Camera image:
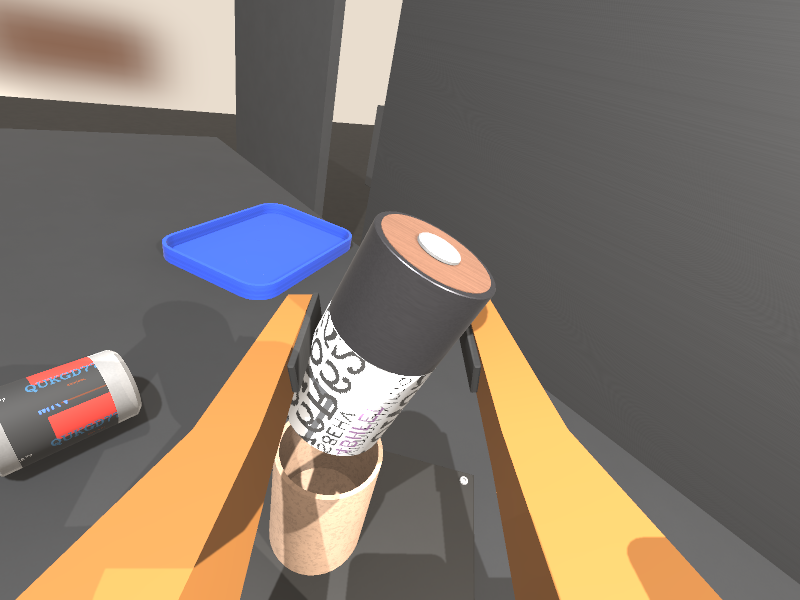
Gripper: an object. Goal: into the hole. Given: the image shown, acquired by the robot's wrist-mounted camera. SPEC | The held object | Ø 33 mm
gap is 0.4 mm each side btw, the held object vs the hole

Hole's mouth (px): (330, 447)
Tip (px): (335, 407)
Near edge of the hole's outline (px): (321, 494)
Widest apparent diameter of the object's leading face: 107 px
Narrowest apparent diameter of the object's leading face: 82 px
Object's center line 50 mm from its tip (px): (414, 286)
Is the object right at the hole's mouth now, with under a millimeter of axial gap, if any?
No
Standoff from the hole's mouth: 22 mm
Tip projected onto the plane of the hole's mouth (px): (327, 451)
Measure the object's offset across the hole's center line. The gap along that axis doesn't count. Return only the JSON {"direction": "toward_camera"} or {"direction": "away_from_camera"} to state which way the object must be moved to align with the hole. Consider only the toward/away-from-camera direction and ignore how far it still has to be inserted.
{"direction": "away_from_camera"}
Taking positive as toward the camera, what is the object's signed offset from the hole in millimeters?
+2 mm
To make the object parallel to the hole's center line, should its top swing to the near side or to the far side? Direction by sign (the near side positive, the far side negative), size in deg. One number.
0
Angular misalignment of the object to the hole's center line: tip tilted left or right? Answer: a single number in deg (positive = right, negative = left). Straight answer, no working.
-16
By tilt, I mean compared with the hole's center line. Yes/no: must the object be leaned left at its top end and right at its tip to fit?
yes
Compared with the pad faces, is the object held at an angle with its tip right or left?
Left
